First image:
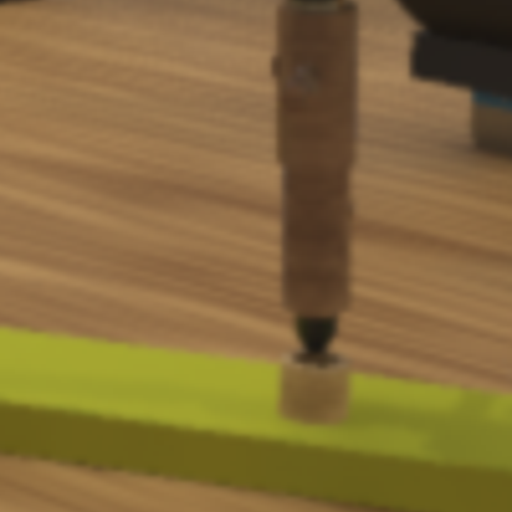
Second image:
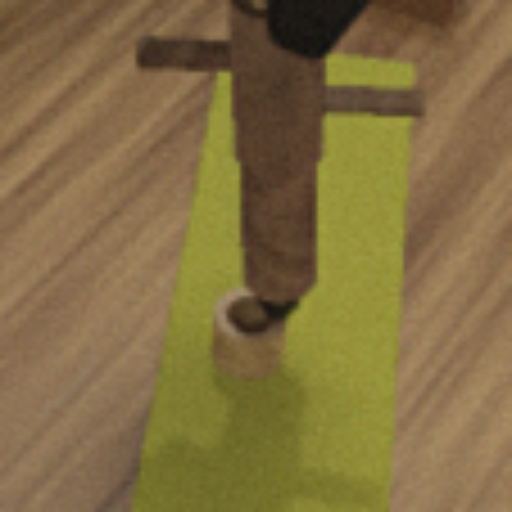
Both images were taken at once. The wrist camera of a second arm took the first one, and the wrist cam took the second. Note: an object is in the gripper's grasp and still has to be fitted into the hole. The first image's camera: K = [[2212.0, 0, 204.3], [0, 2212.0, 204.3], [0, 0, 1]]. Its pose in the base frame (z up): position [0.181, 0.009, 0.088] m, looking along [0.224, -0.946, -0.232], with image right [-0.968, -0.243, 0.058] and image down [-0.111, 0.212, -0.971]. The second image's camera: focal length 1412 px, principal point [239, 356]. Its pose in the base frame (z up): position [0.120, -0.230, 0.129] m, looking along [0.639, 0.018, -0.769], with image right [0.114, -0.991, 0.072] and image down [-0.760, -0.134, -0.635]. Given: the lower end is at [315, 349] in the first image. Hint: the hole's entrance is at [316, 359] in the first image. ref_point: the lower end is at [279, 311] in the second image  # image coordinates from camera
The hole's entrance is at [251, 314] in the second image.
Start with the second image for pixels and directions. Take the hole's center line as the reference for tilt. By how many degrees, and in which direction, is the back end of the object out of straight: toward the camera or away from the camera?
2.6°, away from the camera

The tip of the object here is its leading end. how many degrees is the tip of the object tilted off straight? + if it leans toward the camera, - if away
+2.6°

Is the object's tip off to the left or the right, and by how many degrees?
The right, 5.8°

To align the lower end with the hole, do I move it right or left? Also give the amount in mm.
left, 3 mm

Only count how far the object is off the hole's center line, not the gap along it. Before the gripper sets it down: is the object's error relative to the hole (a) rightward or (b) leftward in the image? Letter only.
a

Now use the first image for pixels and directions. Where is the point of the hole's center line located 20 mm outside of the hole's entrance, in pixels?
[329, 188]

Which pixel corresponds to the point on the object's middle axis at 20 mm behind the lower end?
[316, 183]

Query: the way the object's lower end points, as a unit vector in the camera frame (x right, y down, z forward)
[0.01, 0.95, 0.32]

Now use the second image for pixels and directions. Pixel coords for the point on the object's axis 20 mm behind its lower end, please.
[278, 170]

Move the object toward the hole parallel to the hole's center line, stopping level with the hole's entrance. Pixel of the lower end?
[279, 313]

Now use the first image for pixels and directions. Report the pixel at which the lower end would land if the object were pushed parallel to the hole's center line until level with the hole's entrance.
[315, 351]

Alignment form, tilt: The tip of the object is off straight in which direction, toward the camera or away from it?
The tip is off straight by 5.3° away from the camera.

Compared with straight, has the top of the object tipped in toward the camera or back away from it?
It has tipped 5.3 degrees in toward the camera.
